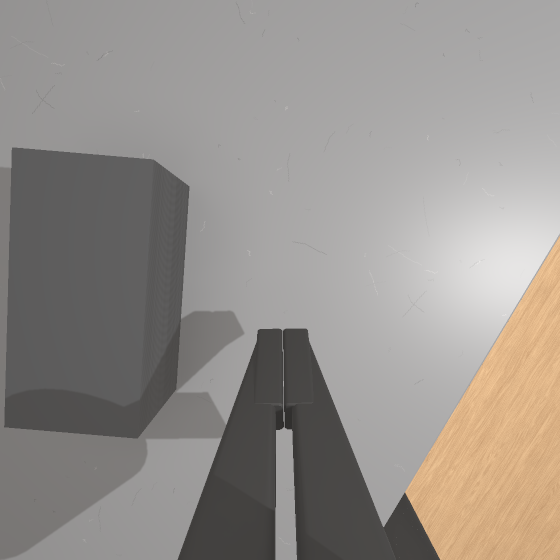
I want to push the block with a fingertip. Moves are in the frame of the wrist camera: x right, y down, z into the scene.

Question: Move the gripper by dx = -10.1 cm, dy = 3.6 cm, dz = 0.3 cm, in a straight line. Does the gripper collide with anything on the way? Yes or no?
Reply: Yes

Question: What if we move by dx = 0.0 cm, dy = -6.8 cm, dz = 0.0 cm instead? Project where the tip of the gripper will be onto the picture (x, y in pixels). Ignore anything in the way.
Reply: [282, 157]

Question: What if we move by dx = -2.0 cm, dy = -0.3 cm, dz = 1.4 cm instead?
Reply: [234, 325]

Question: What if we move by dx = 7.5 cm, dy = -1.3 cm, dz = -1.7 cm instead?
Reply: [515, 308]

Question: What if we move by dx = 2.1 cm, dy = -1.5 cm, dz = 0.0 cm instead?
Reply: [339, 301]
